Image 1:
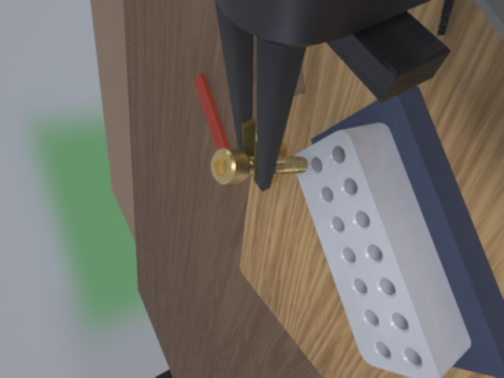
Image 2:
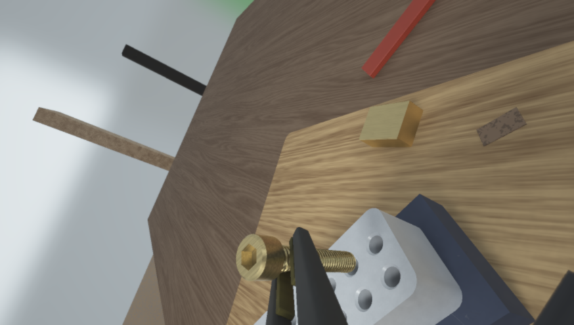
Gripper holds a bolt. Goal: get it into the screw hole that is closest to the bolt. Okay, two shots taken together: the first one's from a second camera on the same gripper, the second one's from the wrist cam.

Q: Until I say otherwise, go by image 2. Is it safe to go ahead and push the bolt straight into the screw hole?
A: Not yet. Swing the bolt's back end 8° toward the top of the picture and 17° further from the camera, pivoting on its tip. Shift the bolt 0.7 mm nearer to the camera. Then slide it straight in.
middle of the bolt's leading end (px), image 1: [301, 165]
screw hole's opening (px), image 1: [337, 154]
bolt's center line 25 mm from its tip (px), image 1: [274, 165]
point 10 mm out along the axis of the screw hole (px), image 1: [325, 157]
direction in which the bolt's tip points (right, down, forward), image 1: [0.67, -0.07, 0.74]
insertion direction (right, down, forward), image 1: [0.82, -0.24, 0.52]
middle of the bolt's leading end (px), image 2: [347, 261]
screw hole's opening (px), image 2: [390, 276]
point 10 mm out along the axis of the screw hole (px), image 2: [376, 271]
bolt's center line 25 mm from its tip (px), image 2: [315, 260]
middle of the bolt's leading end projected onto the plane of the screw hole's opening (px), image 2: [389, 275]
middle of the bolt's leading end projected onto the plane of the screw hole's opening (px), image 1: [336, 155]
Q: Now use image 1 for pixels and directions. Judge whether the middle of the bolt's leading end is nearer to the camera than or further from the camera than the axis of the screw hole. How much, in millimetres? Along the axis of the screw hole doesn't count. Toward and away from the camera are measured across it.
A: 0.6 mm further
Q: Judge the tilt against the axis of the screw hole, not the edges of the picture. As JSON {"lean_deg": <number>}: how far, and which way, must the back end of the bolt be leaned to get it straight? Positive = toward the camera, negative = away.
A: {"lean_deg": -17}
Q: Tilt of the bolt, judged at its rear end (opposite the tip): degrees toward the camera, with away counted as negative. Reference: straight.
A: 17°
